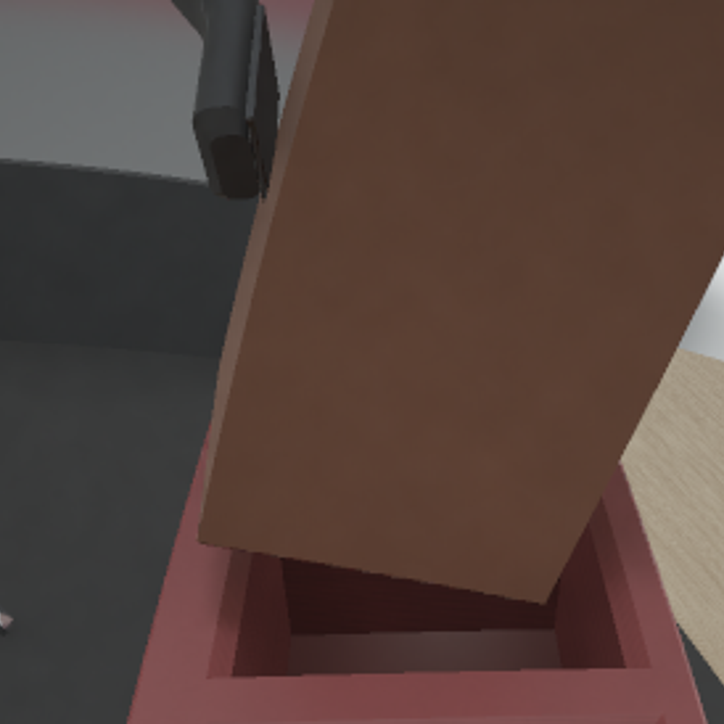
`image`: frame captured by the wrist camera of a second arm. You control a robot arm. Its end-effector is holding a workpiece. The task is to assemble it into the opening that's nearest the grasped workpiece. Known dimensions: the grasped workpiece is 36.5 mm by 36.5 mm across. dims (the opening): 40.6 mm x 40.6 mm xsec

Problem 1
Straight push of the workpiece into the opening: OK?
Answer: No. Swing the workpiece's tail end 19° left, pivoting on its leading end. Turn it 5° clockwise, as seen from its tail end. Move the workpiece 6 mm right and 4 mm closer to the camera. Then push it straight in.
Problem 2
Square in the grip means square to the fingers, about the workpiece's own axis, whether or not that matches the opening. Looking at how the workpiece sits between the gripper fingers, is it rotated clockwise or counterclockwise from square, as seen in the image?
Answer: Counterclockwise
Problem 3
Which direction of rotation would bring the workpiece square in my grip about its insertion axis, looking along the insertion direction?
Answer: Clockwise
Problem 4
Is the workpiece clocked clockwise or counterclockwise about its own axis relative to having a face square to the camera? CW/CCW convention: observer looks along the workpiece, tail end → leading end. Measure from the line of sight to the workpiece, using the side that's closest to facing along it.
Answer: Counterclockwise
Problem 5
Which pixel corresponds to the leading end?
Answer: [365, 477]
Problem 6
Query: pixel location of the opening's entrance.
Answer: [423, 538]
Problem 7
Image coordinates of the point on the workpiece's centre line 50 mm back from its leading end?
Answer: [516, 56]
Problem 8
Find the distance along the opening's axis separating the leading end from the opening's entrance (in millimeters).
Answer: 6 mm
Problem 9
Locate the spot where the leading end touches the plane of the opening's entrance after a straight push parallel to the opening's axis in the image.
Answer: [367, 521]
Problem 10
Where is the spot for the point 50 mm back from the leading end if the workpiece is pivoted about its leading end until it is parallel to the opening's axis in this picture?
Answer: [338, 32]
